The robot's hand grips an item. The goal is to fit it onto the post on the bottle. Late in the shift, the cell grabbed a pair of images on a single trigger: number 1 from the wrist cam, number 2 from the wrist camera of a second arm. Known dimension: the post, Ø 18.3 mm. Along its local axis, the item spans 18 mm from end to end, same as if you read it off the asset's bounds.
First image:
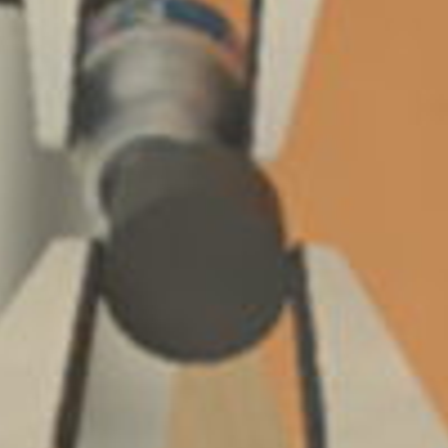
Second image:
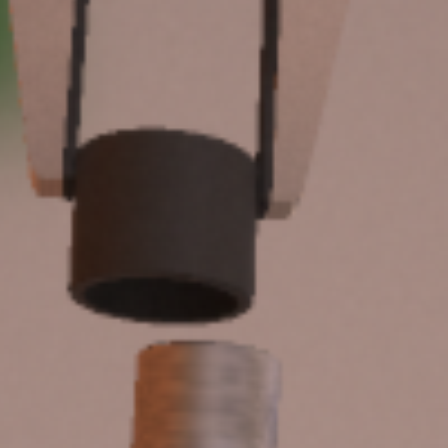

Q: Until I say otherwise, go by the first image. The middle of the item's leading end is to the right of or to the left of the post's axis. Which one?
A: right

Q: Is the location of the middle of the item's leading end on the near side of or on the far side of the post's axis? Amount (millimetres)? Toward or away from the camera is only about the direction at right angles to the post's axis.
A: 1 mm to the far side

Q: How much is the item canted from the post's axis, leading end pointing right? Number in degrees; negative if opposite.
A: -0.7
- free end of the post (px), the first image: (151, 193)
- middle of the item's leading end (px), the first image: (197, 223)
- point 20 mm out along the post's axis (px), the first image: (144, 250)
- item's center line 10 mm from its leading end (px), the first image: (197, 253)
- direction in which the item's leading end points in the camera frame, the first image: [-0.08, -0.42, 0.90]
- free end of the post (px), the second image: (209, 357)
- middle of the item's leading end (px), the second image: (161, 300)
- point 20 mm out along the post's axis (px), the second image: (217, 207)
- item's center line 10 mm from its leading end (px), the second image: (165, 226)
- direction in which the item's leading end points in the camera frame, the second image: [-0.03, 0.99, -0.14]
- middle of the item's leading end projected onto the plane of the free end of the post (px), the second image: (158, 355)
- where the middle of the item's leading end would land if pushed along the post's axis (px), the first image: (197, 204)

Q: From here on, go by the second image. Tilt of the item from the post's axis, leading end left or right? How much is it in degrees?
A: 0.7° right
